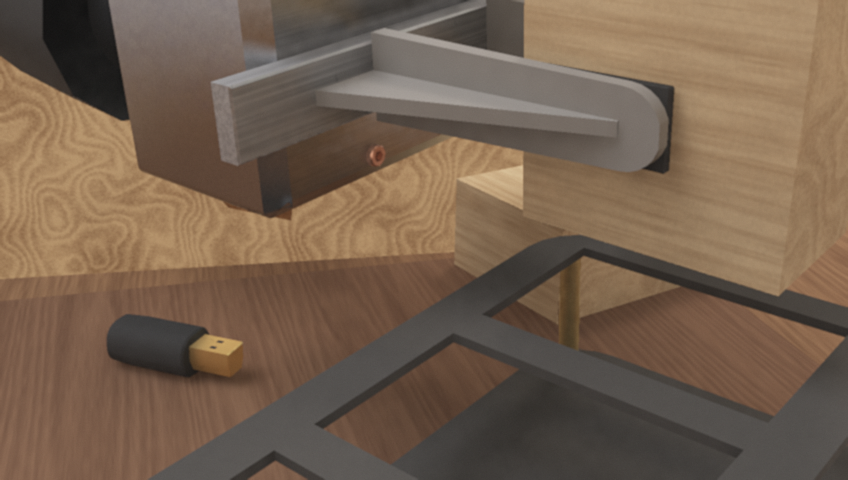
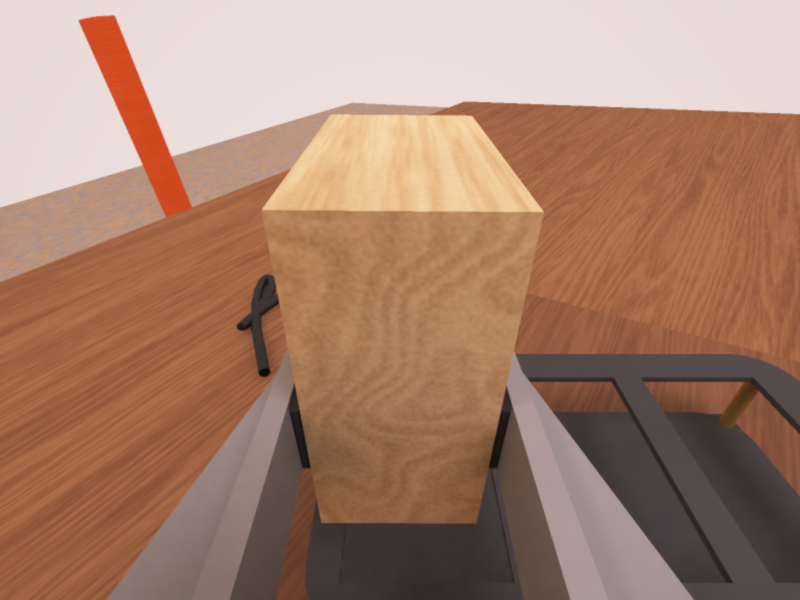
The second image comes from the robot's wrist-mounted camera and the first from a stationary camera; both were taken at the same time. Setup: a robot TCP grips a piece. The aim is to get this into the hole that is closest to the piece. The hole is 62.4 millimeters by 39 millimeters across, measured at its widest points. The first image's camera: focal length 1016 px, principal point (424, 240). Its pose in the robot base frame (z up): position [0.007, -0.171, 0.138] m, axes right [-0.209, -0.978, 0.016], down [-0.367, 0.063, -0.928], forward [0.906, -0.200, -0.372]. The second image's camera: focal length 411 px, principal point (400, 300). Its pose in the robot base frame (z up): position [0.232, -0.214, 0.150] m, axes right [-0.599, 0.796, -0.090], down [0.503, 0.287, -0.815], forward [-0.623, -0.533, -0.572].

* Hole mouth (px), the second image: (421, 457)
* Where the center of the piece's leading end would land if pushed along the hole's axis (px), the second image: (399, 460)
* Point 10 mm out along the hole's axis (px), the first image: (664, 278)
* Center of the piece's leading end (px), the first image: (679, 224)
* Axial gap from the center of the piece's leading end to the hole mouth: 19.3 mm
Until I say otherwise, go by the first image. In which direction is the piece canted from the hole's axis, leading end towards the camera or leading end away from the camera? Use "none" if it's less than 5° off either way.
none
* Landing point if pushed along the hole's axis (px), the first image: (673, 308)
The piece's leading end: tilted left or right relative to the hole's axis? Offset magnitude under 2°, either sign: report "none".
none
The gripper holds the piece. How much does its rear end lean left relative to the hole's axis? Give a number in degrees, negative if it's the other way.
0
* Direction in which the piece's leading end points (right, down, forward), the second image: [-0.01, 0.83, 0.56]
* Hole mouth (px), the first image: (661, 321)
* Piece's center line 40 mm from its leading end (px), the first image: (696, 27)
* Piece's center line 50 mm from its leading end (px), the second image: (401, 236)
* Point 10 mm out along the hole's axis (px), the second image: (422, 435)
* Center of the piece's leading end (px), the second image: (399, 415)
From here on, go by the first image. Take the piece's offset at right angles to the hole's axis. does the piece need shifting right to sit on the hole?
no
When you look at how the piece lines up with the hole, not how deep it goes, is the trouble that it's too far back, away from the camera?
Yes
